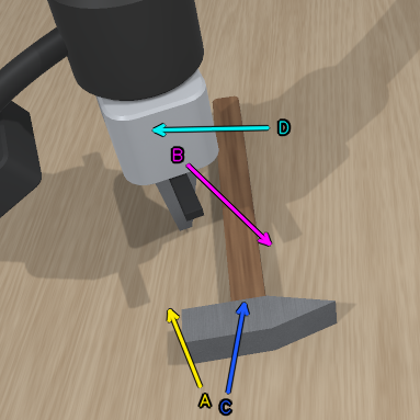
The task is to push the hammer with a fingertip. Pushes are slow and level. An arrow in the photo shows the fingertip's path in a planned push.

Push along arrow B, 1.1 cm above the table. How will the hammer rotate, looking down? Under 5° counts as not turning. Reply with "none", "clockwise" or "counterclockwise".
clockwise
